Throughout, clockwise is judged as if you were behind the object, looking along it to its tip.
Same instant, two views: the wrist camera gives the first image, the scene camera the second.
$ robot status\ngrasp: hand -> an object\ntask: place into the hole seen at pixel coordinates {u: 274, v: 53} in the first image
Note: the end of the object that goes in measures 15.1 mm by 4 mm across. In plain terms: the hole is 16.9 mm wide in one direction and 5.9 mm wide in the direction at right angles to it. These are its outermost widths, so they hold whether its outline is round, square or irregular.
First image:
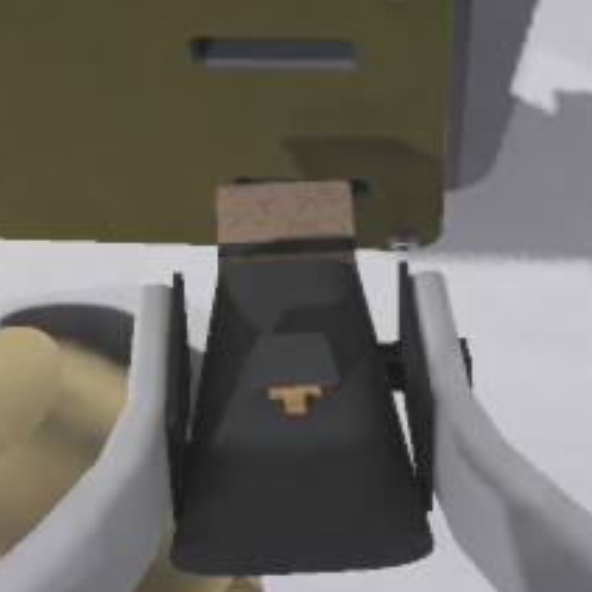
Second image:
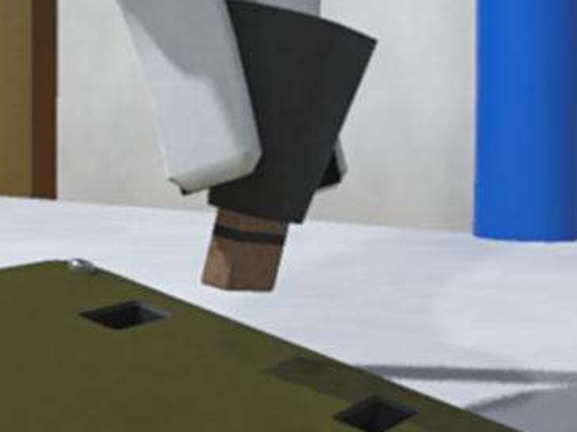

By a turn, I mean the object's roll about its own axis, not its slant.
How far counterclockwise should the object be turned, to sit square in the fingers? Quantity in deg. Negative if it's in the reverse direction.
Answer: 0
